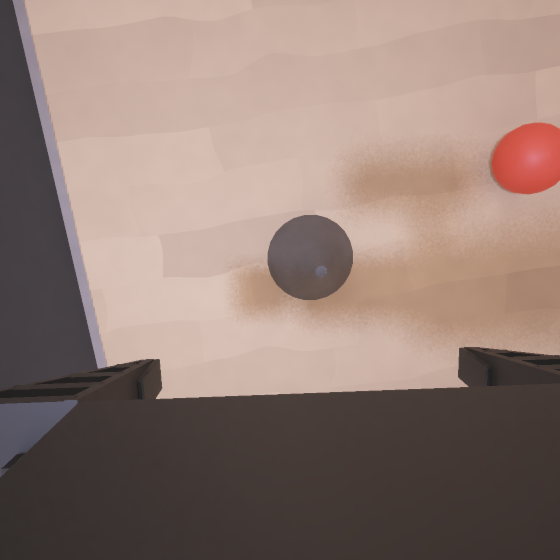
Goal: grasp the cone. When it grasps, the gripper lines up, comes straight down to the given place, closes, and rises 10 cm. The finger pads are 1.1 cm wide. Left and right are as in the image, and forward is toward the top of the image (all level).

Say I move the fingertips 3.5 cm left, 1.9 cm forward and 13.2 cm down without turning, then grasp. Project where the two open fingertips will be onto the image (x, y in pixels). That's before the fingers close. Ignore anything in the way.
(162, 268) and (316, 262)

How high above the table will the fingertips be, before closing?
6.2 cm

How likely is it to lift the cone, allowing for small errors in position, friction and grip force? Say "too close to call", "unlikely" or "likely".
unlikely

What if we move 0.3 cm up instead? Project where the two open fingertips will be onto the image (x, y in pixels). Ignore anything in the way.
(158, 377) and (462, 366)

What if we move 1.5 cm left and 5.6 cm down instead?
(162, 328) and (374, 320)

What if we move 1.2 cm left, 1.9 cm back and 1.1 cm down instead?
(139, 410) and (408, 400)

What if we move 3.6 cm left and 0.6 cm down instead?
(66, 367) and (351, 356)
